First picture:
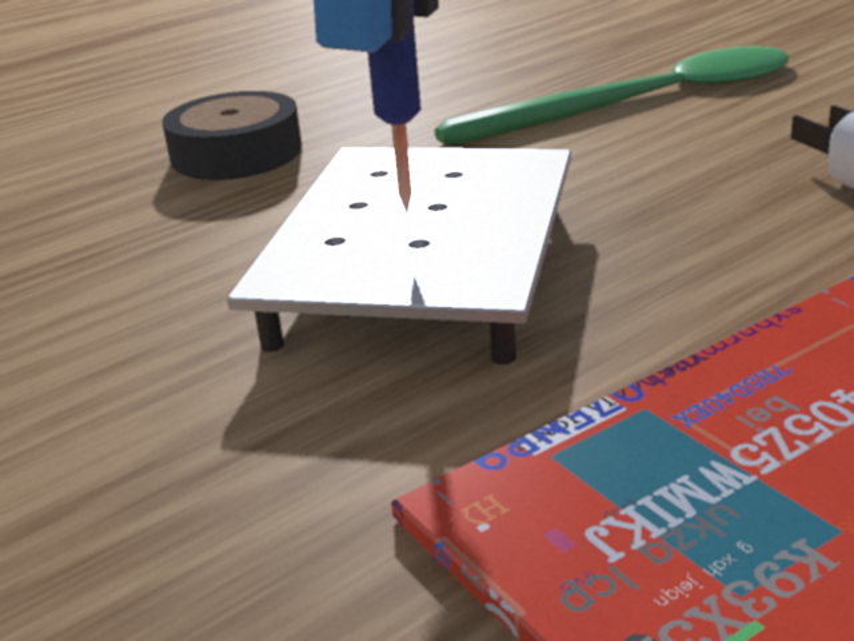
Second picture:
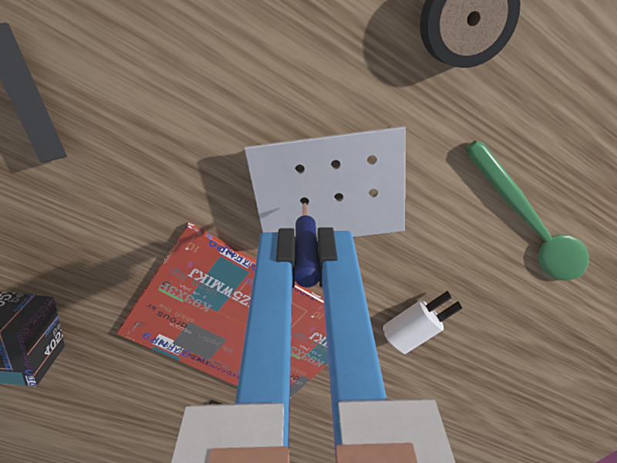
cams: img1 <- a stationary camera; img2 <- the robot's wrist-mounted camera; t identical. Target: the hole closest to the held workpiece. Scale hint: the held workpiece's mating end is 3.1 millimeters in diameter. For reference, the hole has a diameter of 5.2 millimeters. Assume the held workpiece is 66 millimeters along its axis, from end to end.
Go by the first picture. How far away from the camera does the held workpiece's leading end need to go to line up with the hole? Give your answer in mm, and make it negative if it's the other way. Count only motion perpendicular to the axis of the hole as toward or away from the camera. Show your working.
The first picture: leading end at (407, 213), hole at (419, 243)
The second picture: leading end at (304, 203), hole at (304, 201)
Let g be the gap along the axis, d the offset away from the first picture's camera, and s the offset to the right in the first picture
s ≈ -2.0 mm
In the first picture it looks 6.5 mm out along the axis: 0.9 g + 0.44 d = 6.5
In the second picture it looks 0.2 mm across the axis (right is positive): 0.93 d + 0.37 s = 0.2
Solving: g = 6.7 mm, d = 1.0 mm
So: -1.0
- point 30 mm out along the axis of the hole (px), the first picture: (407, 107)
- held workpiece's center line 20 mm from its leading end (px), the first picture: (398, 122)
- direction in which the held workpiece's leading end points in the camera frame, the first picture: [0.08, 0.86, 0.50]
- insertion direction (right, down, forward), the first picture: [0.08, 0.86, 0.50]
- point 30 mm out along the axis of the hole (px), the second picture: (305, 229)
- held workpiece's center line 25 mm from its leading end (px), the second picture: (305, 226)
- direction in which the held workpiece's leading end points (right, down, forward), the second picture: [-0.02, -0.50, 0.86]
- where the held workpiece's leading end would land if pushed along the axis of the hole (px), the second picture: (304, 197)
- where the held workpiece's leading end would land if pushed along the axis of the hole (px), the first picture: (409, 242)
